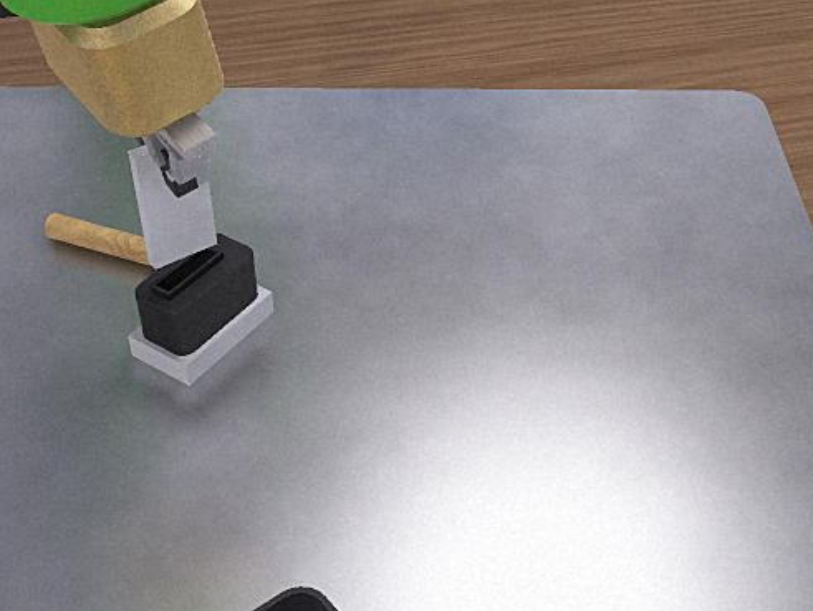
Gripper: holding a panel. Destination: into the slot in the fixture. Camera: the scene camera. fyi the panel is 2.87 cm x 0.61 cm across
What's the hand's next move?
Twist the panel 21° anticlockwise, as seen from its back end. Then push it straight in.
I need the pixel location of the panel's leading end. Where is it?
(183, 253)
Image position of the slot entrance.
(186, 267)
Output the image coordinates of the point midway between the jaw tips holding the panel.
(173, 176)
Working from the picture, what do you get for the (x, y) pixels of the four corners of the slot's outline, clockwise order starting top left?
(155, 283), (204, 245), (217, 252), (168, 290)
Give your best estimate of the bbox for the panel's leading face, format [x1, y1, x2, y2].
[148, 236, 217, 269]
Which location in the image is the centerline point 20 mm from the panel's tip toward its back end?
(177, 215)
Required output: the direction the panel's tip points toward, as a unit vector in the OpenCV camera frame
[-0.04, 0.78, 0.63]
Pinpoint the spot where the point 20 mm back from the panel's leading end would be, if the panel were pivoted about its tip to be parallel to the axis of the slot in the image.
(177, 215)
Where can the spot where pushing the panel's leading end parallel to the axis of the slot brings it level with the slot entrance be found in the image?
(185, 268)
